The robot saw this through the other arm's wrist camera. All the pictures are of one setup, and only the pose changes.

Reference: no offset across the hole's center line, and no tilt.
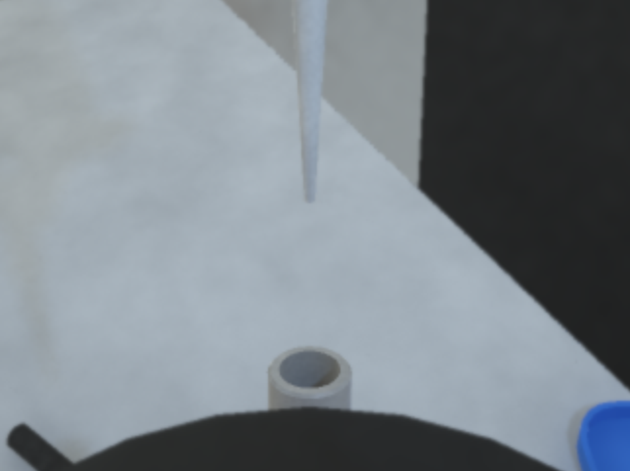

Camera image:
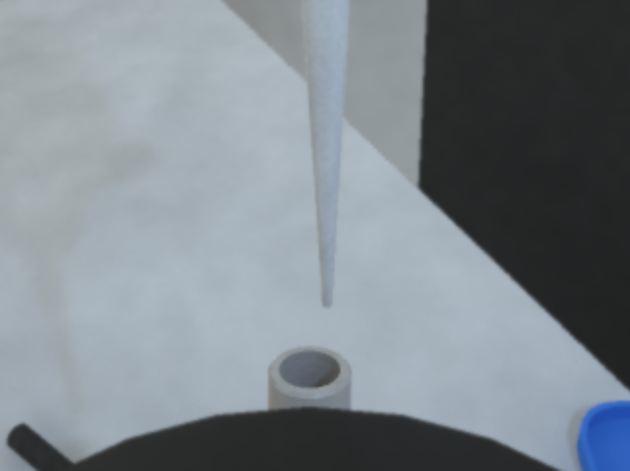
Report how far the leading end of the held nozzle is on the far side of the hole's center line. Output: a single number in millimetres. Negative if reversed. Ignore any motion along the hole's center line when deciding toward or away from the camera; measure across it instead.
7
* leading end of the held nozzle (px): [327, 305]
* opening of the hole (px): [309, 368]

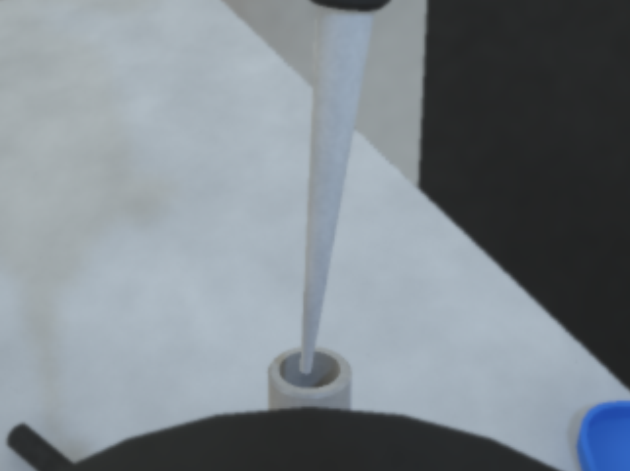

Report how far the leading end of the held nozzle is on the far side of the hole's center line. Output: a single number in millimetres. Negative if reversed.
-5
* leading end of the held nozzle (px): [305, 370]
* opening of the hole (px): [309, 368]

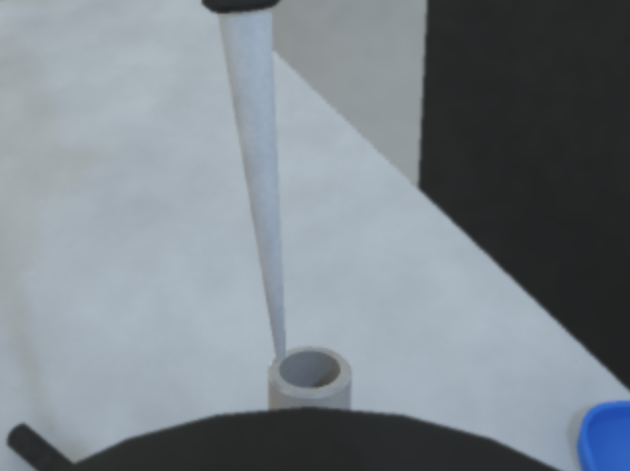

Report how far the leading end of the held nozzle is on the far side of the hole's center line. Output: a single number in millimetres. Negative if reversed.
1
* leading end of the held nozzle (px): [281, 357]
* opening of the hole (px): [309, 368]

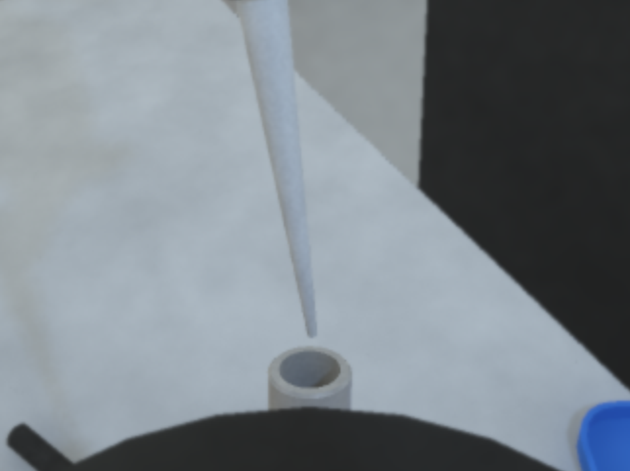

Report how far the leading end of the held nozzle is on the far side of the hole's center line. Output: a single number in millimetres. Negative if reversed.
3
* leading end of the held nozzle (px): [312, 335]
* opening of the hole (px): [309, 368]

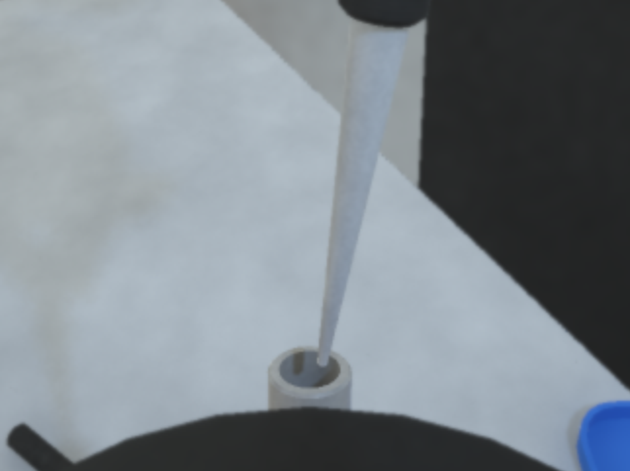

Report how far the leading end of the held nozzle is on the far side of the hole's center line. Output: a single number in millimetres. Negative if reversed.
-3
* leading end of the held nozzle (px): [322, 362]
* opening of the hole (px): [309, 368]
